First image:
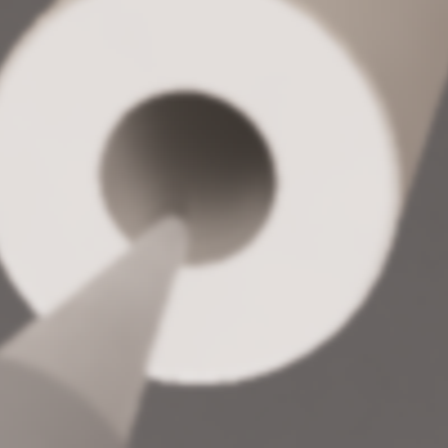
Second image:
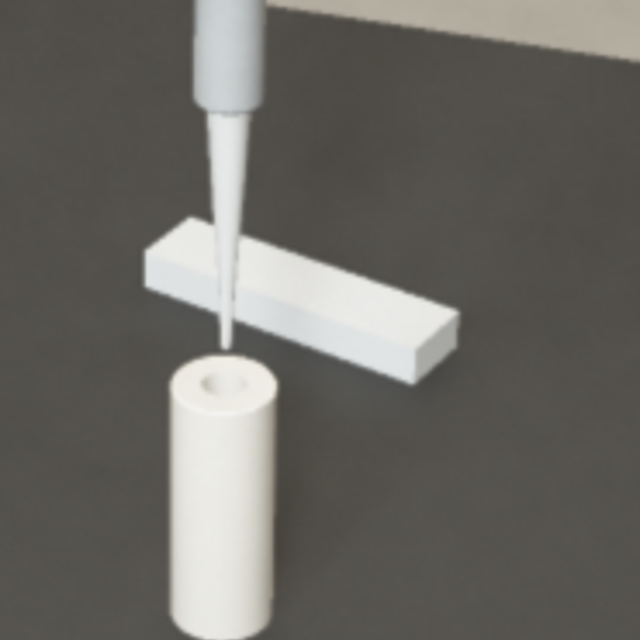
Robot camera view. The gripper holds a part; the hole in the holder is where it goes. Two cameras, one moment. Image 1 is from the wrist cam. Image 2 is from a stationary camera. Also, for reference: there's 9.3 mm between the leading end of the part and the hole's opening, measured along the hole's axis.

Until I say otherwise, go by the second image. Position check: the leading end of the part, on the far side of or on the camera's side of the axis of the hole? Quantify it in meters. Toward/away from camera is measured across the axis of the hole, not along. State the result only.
camera's side, 0.0007 m
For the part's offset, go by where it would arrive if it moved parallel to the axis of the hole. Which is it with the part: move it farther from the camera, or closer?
Move it farther from the camera, 0.7 mm.
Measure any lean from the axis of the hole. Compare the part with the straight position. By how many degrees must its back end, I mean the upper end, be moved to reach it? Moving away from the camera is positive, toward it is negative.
-2°
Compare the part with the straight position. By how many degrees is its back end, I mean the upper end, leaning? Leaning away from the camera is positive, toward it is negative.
+2°
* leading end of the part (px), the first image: (171, 235)
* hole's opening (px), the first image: (188, 178)
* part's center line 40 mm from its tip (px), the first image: (34, 437)
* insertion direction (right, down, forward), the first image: [0.03, -0.37, 0.93]
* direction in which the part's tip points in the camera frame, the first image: [0.03, -0.34, 0.94]
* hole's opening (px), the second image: (223, 383)
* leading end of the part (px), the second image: (226, 346)
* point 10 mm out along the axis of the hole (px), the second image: (224, 341)
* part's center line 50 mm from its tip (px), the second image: (228, 118)
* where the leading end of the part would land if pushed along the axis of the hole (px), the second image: (225, 385)
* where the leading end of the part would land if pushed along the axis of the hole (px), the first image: (196, 192)
